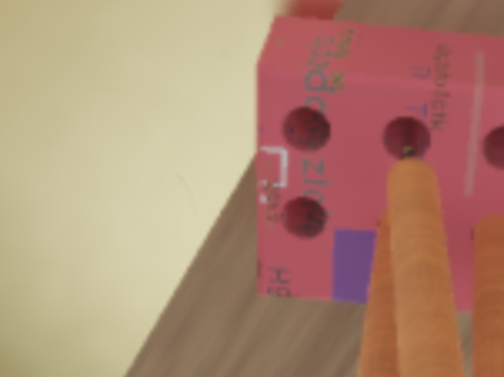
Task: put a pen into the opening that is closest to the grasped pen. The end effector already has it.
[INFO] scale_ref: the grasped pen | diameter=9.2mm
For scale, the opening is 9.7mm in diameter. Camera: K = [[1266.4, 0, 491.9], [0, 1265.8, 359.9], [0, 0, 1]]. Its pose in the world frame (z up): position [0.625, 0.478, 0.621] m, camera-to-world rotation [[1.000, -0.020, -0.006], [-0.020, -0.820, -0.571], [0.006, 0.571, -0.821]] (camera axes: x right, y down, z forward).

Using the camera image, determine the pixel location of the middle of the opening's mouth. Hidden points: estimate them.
(406, 138)
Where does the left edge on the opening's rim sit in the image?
(382, 135)
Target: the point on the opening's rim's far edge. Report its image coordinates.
(404, 160)
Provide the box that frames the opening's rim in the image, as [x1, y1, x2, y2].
[382, 116, 431, 161]
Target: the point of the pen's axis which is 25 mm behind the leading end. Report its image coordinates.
(414, 209)
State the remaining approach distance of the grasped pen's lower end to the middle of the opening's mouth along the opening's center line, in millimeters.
7.5 mm
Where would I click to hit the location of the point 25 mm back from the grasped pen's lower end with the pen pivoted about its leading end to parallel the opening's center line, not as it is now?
(401, 210)
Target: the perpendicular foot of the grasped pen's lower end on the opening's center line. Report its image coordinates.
(404, 155)
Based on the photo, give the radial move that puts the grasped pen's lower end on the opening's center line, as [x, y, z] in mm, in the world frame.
[-0.8, -1.4, 0.0]
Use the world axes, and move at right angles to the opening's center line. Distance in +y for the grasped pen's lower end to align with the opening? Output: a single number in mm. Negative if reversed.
-1.4
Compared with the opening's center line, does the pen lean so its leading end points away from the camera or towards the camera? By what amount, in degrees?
1° away
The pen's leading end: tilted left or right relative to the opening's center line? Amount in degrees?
5° left
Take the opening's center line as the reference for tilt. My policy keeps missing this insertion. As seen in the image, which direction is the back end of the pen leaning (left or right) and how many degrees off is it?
Right, 5 degrees
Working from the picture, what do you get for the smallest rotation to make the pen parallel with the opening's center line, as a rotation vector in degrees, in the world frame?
[0, -5, 0]
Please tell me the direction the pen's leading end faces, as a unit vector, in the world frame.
[-0.09, -0.01, -1.00]
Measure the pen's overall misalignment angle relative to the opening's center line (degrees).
5
